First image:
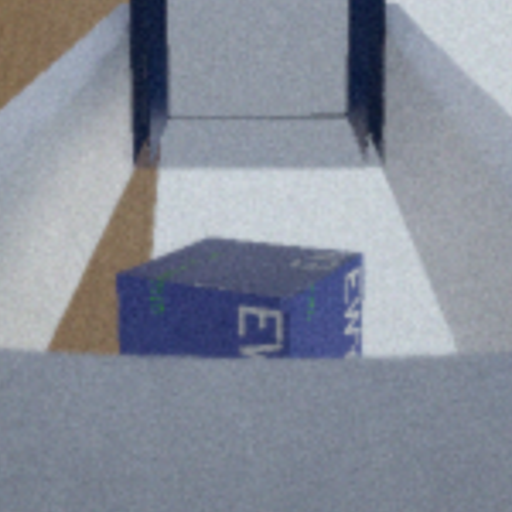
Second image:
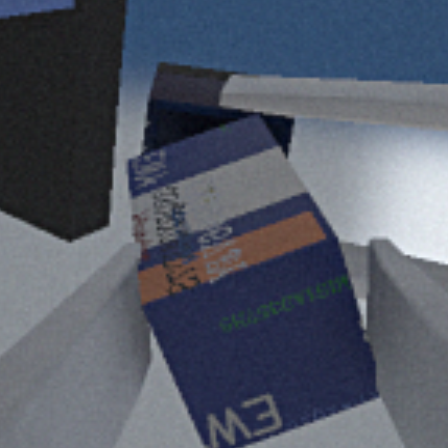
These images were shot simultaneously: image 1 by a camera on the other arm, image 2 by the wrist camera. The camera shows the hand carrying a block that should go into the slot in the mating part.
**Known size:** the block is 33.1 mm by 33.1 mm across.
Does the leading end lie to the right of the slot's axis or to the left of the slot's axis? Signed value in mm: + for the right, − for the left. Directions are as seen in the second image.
0
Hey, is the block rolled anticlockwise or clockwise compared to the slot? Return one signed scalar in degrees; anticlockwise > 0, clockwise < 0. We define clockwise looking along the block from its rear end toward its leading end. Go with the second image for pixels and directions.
26
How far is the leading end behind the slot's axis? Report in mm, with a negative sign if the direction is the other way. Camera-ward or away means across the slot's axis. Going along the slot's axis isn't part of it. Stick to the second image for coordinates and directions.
-3
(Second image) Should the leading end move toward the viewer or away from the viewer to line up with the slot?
away
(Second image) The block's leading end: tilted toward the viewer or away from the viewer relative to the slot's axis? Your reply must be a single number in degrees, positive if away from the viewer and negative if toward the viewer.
-1
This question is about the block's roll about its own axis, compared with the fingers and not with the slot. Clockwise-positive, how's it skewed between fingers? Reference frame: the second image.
-16°
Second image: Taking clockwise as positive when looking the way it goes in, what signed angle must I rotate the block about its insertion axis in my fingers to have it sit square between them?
16°
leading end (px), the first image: (244, 264)
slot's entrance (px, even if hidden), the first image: (258, 139)
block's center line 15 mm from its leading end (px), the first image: (245, 341)
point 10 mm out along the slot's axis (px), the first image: (258, 194)
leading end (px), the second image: (213, 197)
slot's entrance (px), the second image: (211, 177)
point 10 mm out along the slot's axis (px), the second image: (212, 189)
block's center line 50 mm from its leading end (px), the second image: (246, 288)
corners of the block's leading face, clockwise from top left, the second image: (126, 160), (257, 113), (296, 232), (172, 277)
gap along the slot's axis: 23 mm
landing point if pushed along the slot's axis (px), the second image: (213, 168)
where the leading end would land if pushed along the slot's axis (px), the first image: (243, 139)
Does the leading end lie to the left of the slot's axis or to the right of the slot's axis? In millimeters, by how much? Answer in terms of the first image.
left, 3 mm
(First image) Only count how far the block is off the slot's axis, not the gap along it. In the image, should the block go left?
No
